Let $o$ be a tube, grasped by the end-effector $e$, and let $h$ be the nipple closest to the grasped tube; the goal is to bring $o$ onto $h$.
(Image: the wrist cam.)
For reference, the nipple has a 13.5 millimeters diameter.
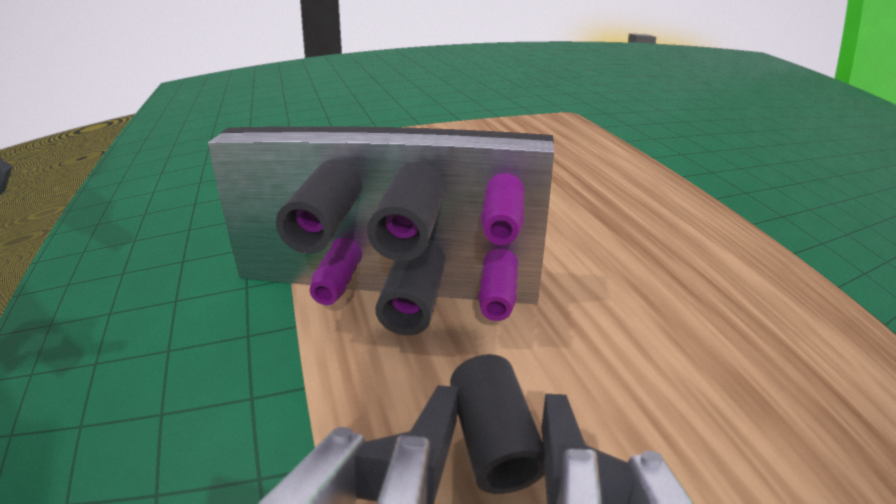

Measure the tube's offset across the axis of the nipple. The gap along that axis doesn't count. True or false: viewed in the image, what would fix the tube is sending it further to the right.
True
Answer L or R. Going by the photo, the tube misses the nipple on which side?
L
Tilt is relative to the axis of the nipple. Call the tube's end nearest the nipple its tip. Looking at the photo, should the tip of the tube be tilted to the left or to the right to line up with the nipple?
To the right.
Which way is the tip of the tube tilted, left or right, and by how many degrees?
Left, 18 degrees
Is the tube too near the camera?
No
